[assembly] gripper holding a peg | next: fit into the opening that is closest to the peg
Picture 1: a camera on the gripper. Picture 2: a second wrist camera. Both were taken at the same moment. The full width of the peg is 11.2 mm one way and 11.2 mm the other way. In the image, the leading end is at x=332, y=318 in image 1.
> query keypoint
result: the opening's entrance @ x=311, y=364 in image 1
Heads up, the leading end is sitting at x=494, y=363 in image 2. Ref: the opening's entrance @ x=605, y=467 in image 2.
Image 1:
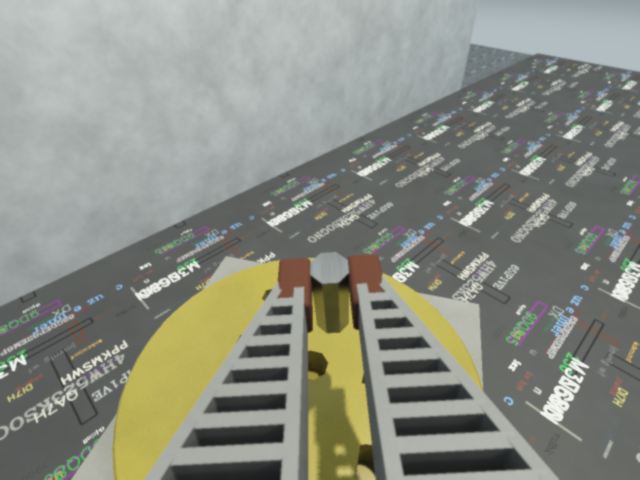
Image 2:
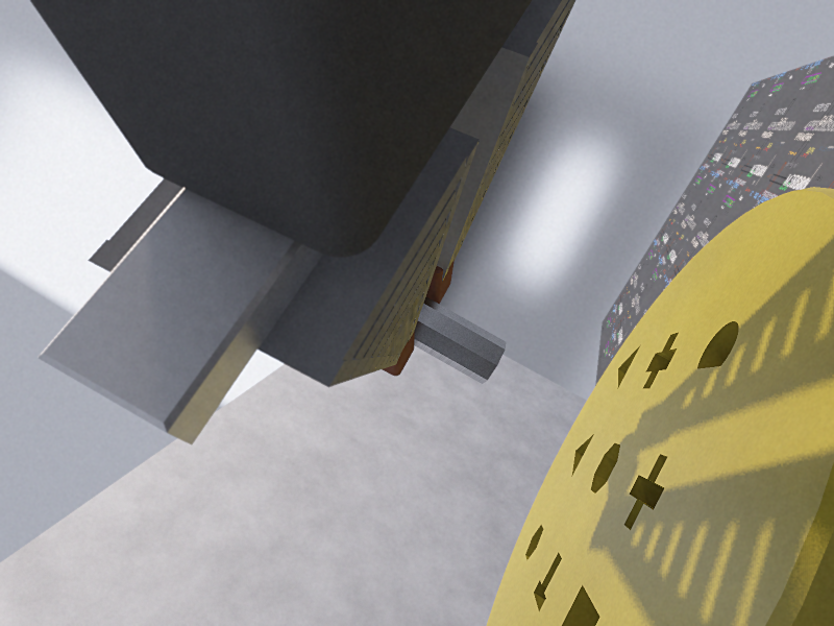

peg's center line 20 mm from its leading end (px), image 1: x=330, y=286
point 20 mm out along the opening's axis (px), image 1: x=310, y=335
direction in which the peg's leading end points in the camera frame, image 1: [0.05, 0.66, 0.75]
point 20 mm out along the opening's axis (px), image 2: x=530, y=425
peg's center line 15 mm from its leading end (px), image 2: x=441, y=333
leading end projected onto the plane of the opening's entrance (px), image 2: x=624, y=434
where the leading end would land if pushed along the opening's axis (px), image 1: x=332, y=372
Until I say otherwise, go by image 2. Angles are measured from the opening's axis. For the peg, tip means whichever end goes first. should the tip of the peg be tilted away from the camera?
no
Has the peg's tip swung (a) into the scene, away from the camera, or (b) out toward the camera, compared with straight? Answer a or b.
a
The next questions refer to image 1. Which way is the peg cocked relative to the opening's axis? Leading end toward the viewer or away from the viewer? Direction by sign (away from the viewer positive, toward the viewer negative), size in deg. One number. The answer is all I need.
9.2
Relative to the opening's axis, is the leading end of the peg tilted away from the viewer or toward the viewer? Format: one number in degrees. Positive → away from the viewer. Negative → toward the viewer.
9.2
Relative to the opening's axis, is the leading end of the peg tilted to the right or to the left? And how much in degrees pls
2.5° right
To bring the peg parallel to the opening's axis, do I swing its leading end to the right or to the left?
left
